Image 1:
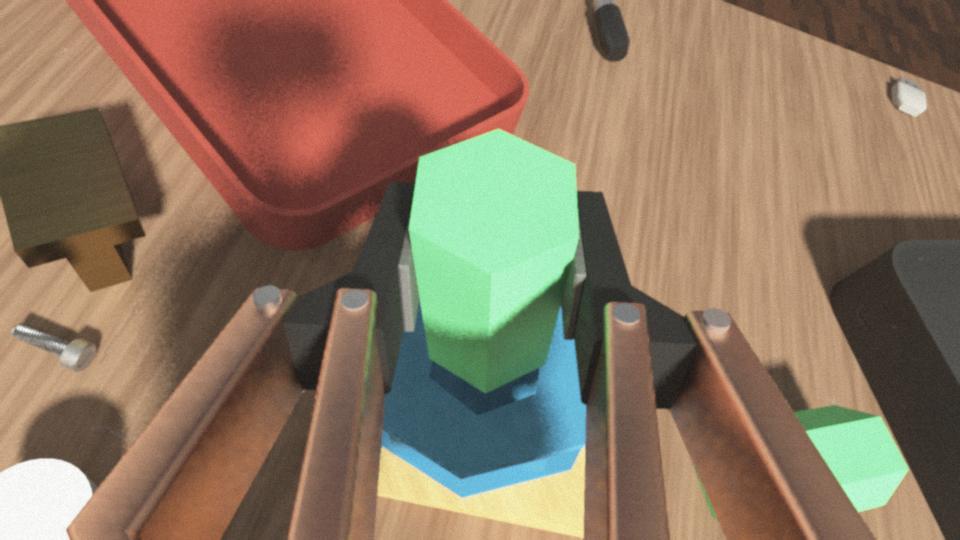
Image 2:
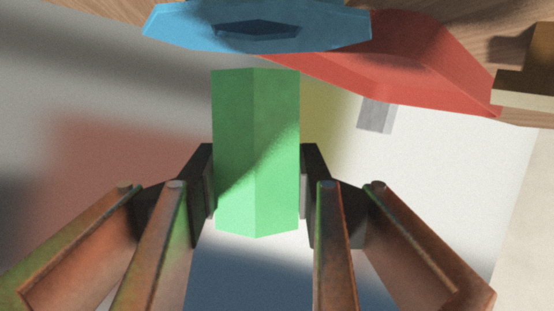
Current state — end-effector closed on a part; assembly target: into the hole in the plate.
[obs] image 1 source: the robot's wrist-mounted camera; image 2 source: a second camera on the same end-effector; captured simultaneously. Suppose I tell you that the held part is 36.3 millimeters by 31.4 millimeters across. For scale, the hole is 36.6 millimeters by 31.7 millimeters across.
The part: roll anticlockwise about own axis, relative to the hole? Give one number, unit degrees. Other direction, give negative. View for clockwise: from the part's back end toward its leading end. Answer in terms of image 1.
+6
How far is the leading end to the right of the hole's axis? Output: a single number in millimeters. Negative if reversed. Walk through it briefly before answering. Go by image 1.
Leading end at (488, 331), hole at (487, 356)
Gap along the axis ≈ 14.7 mm
Pushed straight in, it lands at (487, 353)
Its miss has a component of 0.4 px to the right
Scale that way ≈ 3.34 px/mm
Offset = 0.4 / 3.34 = 0.1 mm
Answer: +0.1
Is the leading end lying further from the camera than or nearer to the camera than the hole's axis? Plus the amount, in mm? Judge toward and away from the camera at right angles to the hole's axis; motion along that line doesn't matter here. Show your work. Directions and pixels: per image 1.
Image 1: leading end at (488, 331), hole at (487, 356)
Image 2: leading end at (256, 72), hole at (256, 31)
Let g be the gap along the axis, d the offset away from image 1's camera, and s the offset to the right in image 1
s ≈ 0.1 mm
In image 1 it looks 7.0 mm out along the axis: 0.41 g + 0.91 d = 7.0
In image 2 it looks 14.6 mm out along the axis: 0.98 g + 0.21 d + 0.01 s = 14.6
Solving: g = 14.7 mm, d = 1.1 mm
Answer: further, 1.1 mm
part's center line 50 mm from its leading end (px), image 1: (494, 221)
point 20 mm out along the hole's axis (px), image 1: (488, 325)
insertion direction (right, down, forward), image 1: [-0.01, 0.54, 0.84]
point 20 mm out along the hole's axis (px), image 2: (257, 87)
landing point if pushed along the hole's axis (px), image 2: (256, 32)
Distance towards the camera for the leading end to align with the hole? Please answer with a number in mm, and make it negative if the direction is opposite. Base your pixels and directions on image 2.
+1.0
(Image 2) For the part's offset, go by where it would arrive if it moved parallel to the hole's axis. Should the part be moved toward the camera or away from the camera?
toward the camera
